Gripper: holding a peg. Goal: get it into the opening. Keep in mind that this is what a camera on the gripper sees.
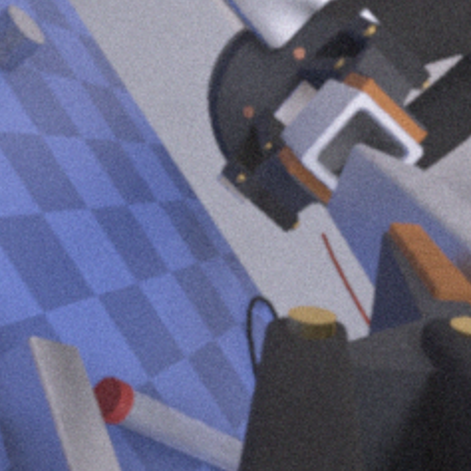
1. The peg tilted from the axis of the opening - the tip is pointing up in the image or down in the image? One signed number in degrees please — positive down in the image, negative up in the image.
0
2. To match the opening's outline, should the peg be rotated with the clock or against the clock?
with
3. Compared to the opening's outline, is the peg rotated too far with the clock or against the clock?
against
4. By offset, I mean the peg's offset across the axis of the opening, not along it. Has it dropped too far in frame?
Yes
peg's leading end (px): [374, 191]
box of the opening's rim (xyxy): [315, 107, 408, 202]
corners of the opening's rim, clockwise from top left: [361, 107], [408, 152], [362, 202], [315, 158]
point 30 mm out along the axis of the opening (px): [385, 173]
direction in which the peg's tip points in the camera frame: [-0.05, -0.35, 0.94]
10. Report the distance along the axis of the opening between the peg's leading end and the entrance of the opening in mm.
Unclear from nearly end-on: about 29 to 54 mm. A look from the side would help.
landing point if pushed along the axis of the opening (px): [348, 168]
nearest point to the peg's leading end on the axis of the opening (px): [390, 177]
